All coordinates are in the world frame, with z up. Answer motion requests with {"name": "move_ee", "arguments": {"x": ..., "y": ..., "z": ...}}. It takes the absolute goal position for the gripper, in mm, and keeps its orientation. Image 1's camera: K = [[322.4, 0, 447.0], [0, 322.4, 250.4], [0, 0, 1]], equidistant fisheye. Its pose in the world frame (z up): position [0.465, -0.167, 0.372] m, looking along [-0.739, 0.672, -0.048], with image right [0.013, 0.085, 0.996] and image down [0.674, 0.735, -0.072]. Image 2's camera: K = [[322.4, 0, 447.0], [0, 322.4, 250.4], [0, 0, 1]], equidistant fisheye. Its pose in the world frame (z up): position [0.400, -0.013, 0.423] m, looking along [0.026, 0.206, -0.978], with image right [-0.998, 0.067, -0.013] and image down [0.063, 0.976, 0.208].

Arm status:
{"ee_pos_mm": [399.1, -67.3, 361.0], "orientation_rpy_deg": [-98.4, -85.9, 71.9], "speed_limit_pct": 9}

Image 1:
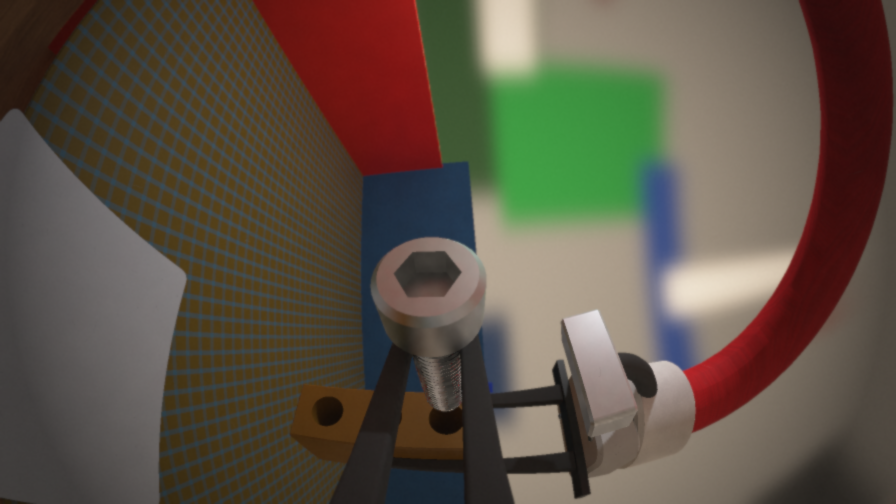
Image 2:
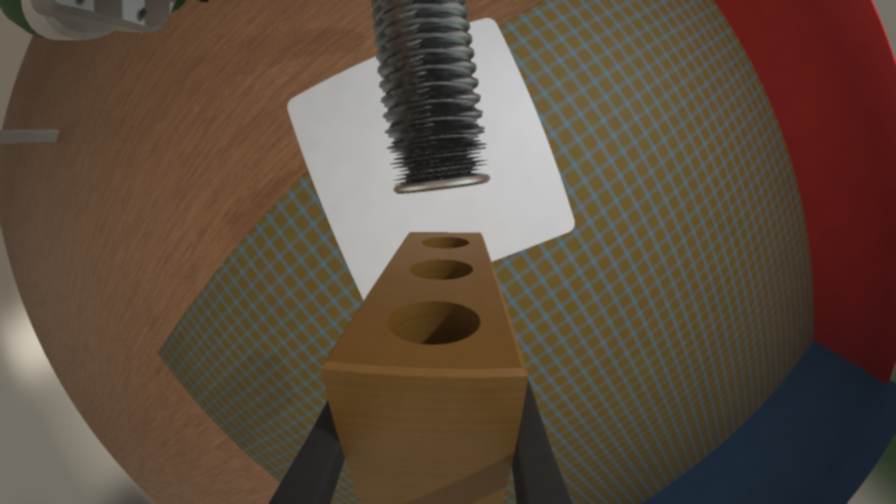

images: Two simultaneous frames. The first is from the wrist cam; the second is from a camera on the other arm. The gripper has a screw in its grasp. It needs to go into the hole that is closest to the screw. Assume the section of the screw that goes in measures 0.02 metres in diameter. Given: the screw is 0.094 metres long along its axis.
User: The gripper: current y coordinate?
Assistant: -67.3
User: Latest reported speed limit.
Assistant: 9%
